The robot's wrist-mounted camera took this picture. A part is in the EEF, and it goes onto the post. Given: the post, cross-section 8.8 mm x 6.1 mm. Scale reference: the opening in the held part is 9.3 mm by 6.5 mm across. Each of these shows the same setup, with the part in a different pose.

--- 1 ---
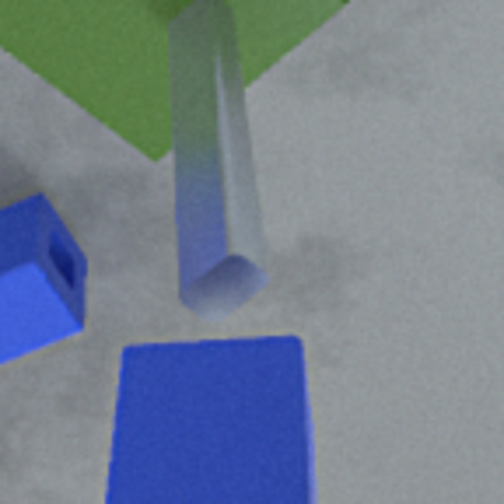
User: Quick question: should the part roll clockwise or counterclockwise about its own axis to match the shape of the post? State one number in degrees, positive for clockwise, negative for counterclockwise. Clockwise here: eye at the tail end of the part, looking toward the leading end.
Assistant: -37.5
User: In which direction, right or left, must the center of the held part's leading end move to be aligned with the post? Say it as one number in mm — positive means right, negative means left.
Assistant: +1.3
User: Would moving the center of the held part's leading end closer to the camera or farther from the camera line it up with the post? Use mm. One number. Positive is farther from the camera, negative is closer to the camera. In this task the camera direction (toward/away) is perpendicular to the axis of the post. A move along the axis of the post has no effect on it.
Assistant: -4.0
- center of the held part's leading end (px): (219, 391)

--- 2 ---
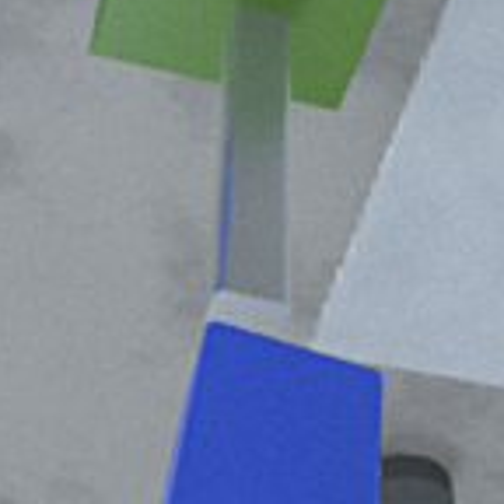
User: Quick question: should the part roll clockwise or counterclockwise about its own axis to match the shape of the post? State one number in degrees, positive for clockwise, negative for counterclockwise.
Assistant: +3.7
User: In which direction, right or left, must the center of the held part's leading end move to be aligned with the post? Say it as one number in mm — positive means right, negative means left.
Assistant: -3.6
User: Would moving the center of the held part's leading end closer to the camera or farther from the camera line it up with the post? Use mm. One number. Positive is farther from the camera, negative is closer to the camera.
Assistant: +6.5
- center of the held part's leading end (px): (280, 391)

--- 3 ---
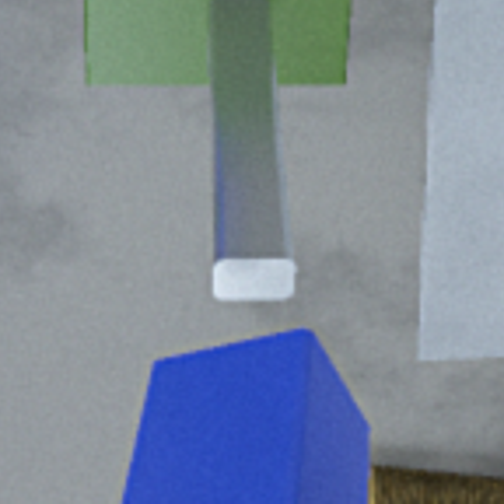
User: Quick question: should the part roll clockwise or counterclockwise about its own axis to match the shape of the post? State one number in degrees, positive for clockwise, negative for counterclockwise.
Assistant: +27.6
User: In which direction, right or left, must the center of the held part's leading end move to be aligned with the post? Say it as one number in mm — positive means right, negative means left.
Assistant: 0.0
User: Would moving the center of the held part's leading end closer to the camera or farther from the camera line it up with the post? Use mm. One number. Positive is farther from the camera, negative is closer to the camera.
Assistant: 0.0
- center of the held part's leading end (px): (261, 394)

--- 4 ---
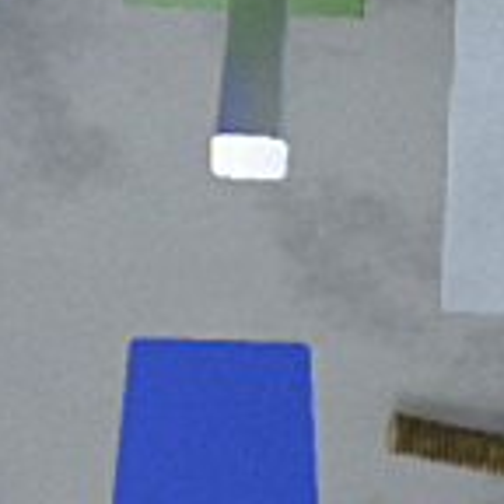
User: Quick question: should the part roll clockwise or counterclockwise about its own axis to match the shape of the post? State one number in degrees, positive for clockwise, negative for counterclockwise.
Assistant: 0.0
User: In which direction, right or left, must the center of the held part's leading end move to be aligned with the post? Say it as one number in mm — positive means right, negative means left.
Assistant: +1.4
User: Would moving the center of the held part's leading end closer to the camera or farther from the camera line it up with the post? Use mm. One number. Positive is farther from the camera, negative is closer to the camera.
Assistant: -2.3
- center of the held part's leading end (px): (218, 391)
